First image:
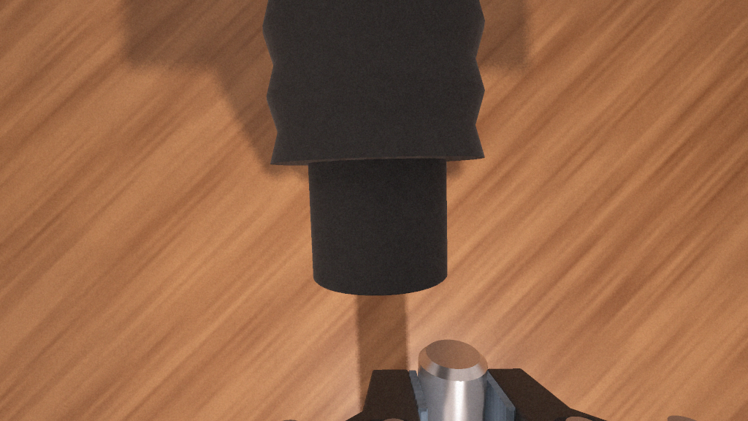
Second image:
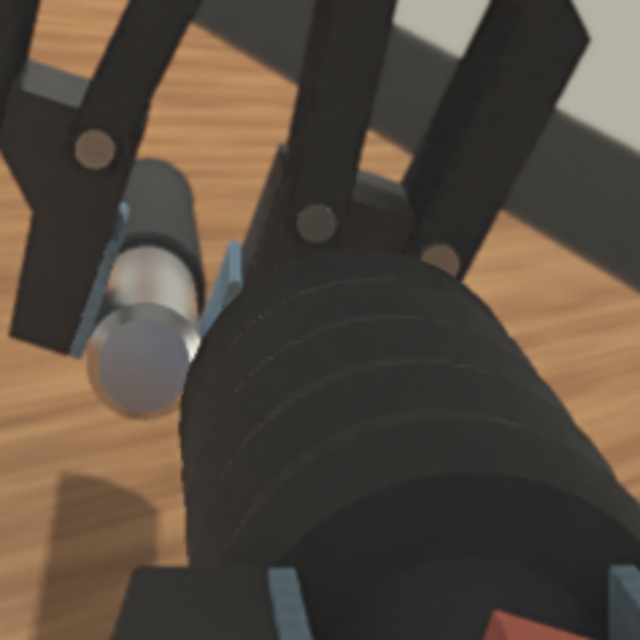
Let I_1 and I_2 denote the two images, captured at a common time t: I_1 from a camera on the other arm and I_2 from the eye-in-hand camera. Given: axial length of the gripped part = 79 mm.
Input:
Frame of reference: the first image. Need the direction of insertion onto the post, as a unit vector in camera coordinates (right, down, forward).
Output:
[0.00, 0.99, 0.17]

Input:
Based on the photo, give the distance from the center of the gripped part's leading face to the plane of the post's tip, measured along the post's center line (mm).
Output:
21.3 mm

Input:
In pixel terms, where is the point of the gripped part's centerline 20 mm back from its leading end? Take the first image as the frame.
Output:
(376, 143)

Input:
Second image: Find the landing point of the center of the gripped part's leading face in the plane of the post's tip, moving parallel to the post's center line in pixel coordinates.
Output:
(305, 297)

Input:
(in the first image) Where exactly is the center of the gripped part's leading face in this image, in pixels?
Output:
(380, 274)

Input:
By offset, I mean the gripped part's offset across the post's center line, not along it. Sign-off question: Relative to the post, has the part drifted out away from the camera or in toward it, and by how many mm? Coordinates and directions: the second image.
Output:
In toward the camera, 3.9 mm

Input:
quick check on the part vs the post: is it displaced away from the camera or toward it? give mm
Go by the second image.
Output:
toward the camera, 3.9 mm

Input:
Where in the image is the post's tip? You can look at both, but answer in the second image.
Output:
(144, 365)

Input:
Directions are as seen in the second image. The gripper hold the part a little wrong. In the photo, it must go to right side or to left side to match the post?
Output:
Left side

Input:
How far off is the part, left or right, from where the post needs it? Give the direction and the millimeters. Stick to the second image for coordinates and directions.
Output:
19.7 mm right

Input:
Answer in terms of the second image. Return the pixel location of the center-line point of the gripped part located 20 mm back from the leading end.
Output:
(360, 436)

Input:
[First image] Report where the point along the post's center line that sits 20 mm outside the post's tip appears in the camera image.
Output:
(456, 257)

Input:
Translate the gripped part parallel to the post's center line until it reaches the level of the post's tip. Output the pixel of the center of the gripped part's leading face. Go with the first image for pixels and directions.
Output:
(379, 397)

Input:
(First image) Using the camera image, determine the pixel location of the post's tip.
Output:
(452, 353)

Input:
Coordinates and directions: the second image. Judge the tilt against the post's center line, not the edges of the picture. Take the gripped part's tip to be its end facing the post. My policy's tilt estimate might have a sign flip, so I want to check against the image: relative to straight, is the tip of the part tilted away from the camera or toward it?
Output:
The tip is tilted toward the camera.

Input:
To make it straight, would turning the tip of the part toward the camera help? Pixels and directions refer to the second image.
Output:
No

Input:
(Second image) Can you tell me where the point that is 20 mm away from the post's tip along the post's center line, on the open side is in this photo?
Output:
(143, 424)

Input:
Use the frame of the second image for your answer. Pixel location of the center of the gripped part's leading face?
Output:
(328, 350)
